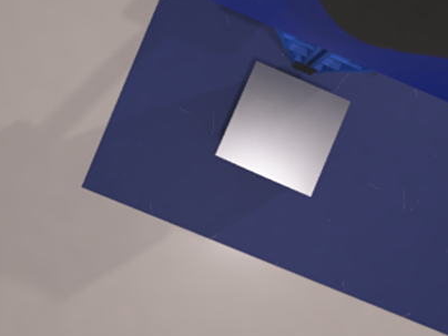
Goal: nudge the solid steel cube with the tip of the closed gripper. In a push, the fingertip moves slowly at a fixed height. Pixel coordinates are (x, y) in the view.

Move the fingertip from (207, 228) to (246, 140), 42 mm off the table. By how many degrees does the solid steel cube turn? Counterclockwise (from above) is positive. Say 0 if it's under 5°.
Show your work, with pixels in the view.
In the view, it goes mostly up.
The center of mass is at (278, 128).
The push's line passes left of the center of mass.
Pushing up, left of the center of mass, turns it clockwise.
Answer: -8
